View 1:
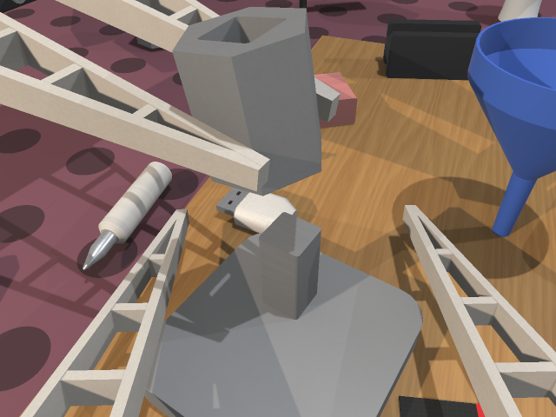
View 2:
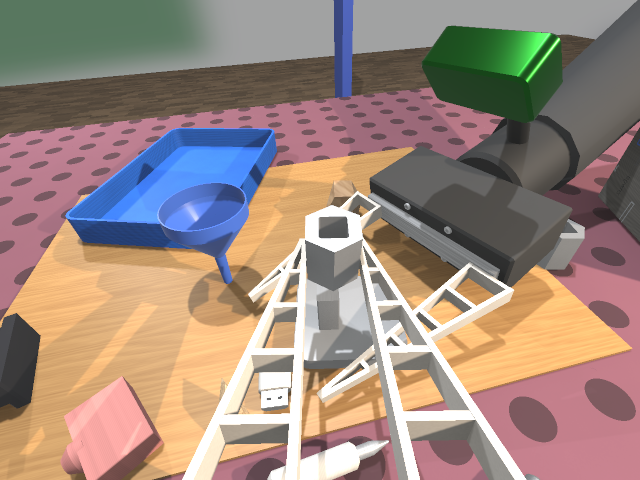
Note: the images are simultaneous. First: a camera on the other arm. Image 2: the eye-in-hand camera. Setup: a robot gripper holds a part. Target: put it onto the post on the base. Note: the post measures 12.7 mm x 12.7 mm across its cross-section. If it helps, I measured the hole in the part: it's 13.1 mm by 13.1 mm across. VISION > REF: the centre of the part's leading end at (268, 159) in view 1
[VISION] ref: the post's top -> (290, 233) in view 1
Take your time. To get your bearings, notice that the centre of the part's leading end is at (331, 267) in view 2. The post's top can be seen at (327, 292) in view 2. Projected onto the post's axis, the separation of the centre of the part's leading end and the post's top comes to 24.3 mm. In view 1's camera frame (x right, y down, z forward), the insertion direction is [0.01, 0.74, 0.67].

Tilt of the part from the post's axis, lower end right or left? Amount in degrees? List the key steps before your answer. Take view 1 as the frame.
Lower end at (268, 159)
30 mm back along its center line: (242, 30)
If it were straight, that would be at (264, 32)
The difference has a component of 22.3 px left
At about 5.18 px/mm, that's 22.3 / 5.18 = 4.3 mm
Its top leans asin(4.3 / 30) = 8° that way, so its lower end points right
Final answer: 8° right

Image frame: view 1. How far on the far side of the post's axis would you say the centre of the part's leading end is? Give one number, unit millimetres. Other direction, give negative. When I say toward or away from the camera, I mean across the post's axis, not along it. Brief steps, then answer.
View 1: lower end at (268, 159), post at (290, 233)
View 2: lower end at (331, 267), post at (327, 292)
Let g be the gap along the axis, d the offset away from view 1's camera, and s the offset to the right in view 1
s ≈ -5.2 mm
In view 1 it looks 17.2 mm out along the axis: 0.71 g + 0.71 d + 0.02 s = 17.2
In view 2 it looks 12.4 mm out along the axis: 0.65 g - 0.42 d + 0.63 s = 12.4
Solving: g = 24.2 mm, d = 0.2 mm
Final answer: 0.2

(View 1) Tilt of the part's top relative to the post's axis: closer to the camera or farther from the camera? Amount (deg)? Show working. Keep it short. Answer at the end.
If it were straight, the part would be seen about 54° from end-on
It's seen about 58° from end-on
Its top leans 58 - 54 = 4° farther from the camera, so its lower end points closer to the camera
Final answer: 4° farther
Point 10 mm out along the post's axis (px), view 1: (290, 205)
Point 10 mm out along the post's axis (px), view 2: (327, 280)
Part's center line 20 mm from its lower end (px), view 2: (332, 242)
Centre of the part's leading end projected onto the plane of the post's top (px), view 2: (332, 298)
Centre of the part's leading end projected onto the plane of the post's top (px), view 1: (271, 232)

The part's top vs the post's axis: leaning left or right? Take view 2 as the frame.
Right

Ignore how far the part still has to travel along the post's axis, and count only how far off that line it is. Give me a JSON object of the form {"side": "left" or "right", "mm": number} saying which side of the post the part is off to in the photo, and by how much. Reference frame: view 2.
{"side": "right", "mm": 2.7}

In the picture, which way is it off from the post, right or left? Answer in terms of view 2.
right
